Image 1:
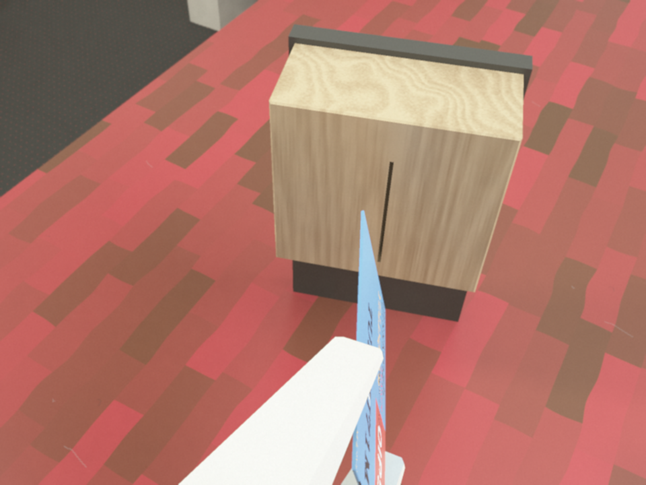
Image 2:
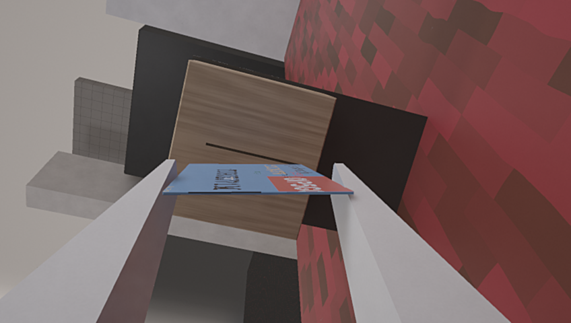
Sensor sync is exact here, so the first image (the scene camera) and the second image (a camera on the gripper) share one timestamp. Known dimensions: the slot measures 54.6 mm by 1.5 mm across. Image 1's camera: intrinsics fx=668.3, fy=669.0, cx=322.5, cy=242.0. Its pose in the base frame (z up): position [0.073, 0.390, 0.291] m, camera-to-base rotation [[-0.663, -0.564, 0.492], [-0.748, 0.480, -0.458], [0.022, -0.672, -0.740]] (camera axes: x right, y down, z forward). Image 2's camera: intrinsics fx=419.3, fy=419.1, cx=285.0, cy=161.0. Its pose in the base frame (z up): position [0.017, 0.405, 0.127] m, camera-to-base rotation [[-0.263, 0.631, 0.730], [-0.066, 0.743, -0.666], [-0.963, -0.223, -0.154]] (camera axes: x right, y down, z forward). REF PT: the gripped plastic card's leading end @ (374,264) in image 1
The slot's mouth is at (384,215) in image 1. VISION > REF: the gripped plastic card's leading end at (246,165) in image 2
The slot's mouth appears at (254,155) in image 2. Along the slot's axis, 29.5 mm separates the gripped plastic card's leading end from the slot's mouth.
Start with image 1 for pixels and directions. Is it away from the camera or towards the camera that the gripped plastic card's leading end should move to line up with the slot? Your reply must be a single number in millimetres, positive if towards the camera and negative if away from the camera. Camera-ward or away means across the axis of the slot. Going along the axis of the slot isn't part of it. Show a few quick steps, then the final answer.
Image 1: tip at (374,264), slot at (384,215)
Image 2: tip at (246,165), slot at (254,155)
Let g be the gap along the axis, d the offset away from image 1's camera, and s the offset to the right in image 1
s ≈ -0.1 mm
In image 1 it looks 17.3 mm out along the axis: 0.71 g + 0.71 d = 17.3
In image 2 it looks -4.6 mm across the axis (right is positive): 0.9 d + 0.43 s = -4.6
Solving: g = 29.4 mm, d = -5.1 mm
Final answer: -5.1
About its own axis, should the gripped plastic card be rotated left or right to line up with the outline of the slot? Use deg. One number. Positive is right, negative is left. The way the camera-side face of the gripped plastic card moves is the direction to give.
12
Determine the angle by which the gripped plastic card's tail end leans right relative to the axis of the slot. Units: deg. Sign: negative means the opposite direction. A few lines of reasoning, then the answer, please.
Tip at (374,264)
50 mm back along its center line: (372,391)
If it were straight, that would be at (347,388)
The difference has a component of 24.5 px right
At about 3.35 px/mm, that's 24.5 / 3.35 = 7.3 mm
Its tail end leans asin(7.3 / 50) = 8° that way, so its tip points left
Final answer: 8
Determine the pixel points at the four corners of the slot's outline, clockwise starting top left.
(389,163), (393,164), (380,261), (377,260)
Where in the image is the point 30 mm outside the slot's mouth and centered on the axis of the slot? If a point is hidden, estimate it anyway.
(372,274)
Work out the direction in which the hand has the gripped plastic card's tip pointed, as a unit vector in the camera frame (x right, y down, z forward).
[0.06, -0.74, 0.67]
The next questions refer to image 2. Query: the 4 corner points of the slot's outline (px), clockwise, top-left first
(207,142), (300,164), (299,166), (207,145)
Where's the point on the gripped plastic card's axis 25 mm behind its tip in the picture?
(249,170)
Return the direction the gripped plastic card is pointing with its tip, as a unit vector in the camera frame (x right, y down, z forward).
[-0.14, -0.08, 0.99]
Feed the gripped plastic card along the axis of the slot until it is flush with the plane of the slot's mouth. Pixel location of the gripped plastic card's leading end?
(245,152)
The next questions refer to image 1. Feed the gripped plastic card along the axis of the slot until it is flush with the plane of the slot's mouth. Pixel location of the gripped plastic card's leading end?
(386,206)
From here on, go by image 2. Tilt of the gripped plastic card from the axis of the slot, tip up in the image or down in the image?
Down
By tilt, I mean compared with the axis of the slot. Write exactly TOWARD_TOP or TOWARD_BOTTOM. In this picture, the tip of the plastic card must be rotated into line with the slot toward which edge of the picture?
TOWARD_TOP
